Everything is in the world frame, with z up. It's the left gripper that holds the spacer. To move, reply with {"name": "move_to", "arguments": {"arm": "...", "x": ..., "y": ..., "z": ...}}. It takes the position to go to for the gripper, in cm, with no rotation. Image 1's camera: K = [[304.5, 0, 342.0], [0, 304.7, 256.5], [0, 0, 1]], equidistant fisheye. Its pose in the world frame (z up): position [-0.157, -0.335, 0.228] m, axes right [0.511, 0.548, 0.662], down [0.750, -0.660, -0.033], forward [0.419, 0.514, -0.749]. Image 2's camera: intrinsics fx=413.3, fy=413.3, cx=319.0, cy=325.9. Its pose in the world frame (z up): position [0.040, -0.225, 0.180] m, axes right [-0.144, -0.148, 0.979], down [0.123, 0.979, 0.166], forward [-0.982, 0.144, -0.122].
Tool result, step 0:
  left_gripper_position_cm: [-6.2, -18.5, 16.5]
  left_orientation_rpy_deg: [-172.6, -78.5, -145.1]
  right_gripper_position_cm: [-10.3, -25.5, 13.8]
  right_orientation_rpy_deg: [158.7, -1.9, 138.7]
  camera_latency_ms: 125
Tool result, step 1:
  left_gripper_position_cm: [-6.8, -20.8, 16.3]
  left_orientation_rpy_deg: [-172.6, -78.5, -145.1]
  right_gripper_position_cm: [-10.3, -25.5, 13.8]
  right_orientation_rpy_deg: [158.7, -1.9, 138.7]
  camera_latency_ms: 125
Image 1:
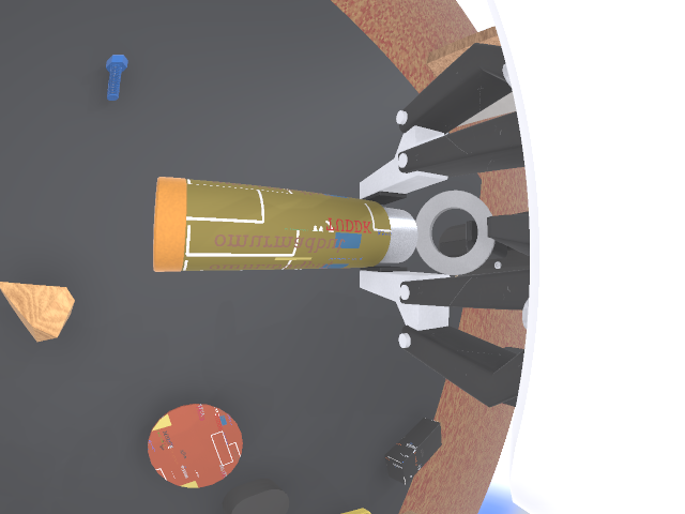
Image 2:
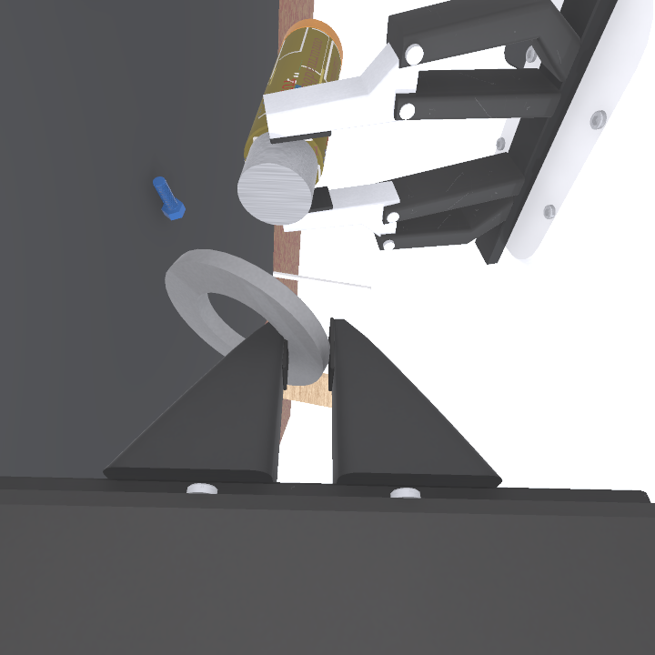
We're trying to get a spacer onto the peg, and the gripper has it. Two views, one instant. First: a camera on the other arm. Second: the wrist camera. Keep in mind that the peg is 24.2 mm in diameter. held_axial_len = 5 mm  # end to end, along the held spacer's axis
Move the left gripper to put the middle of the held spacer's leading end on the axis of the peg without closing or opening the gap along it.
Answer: {"name": "move_to", "arguments": {"arm": "left", "x": -6.5, "y": -21.1, "z": 16.2}}

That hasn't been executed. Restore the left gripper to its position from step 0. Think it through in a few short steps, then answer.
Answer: Now at [-6.8, -20.8, 16.3]
Move by [0.6, 2.3, 0.2]
x: -6.8 + 0.6 = -6.2
y: -20.8 + 2.3 = -18.5
z: 16.3 + 0.2 = 16.5
So: {"name": "move_to", "arguments": {"arm": "left", "x": -6.2, "y": -18.5, "z": 16.5}}
